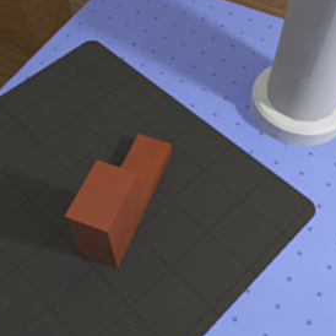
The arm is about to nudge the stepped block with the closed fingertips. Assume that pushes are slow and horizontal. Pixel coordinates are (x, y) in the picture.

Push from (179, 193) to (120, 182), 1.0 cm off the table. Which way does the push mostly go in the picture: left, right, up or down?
left

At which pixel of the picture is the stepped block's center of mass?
(116, 205)

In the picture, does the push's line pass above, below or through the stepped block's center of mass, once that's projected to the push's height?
Above it

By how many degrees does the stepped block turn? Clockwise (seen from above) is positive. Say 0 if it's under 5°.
-30
